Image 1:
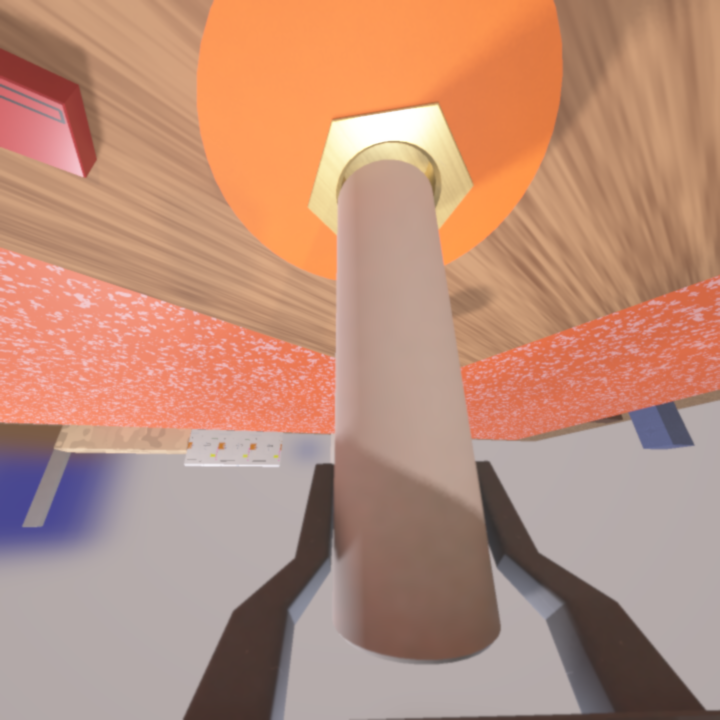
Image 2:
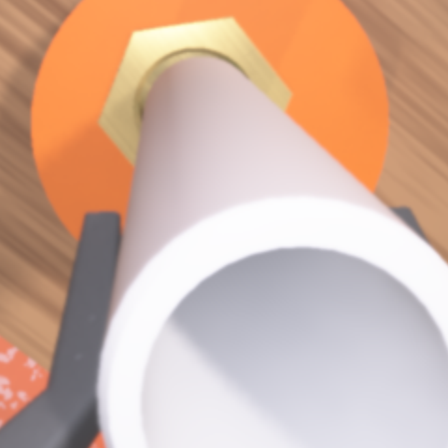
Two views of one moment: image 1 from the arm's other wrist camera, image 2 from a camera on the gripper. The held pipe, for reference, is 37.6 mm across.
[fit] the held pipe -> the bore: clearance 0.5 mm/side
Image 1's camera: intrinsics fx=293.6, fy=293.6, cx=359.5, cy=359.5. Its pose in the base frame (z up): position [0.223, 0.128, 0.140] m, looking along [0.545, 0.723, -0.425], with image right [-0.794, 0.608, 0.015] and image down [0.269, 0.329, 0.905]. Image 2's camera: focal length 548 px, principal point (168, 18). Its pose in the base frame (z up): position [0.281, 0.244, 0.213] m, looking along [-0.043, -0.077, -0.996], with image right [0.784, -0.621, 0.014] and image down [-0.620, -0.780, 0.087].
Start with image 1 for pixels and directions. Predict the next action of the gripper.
Swing the held pipe's back end 3 degrees closer to the camera, pivoting on its leading end. Move the held pipe 1.6 mm right. Then slide it straight in.
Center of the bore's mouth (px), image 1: (388, 197)
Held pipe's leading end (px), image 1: (384, 206)
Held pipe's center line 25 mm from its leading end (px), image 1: (388, 256)
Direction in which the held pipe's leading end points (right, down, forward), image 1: [-0.02, -0.93, 0.38]
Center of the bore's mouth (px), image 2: (195, 108)
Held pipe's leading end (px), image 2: (201, 112)
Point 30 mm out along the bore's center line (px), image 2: (201, 134)
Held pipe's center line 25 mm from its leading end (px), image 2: (207, 130)
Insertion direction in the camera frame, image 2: [-0.01, -0.09, 1.00]
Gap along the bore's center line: 5.6 mm
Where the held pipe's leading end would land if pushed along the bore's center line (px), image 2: (199, 108)
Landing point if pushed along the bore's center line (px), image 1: (384, 197)
